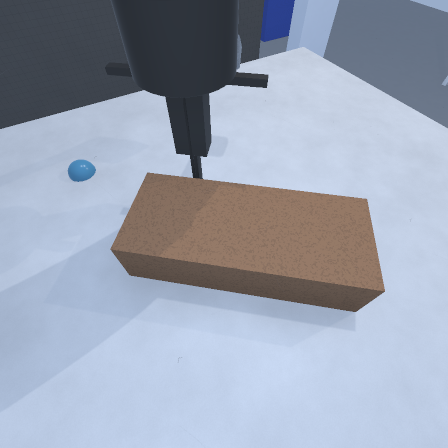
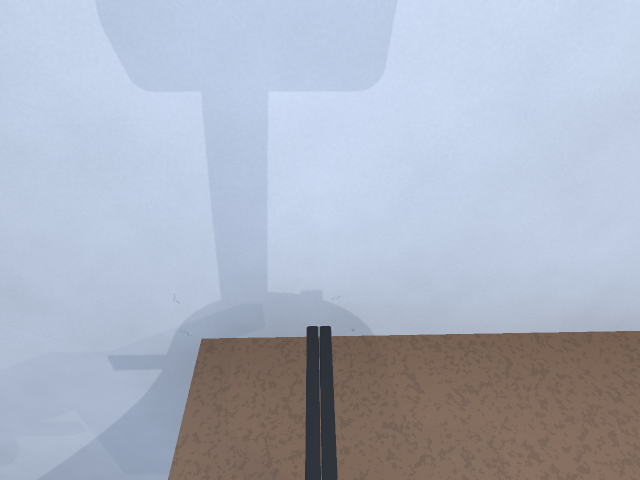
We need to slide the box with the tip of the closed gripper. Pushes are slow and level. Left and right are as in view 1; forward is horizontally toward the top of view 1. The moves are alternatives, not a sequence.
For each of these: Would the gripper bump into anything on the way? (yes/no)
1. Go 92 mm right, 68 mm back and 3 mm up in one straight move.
yes
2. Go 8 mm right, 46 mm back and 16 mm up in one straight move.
yes
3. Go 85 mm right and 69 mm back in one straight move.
yes
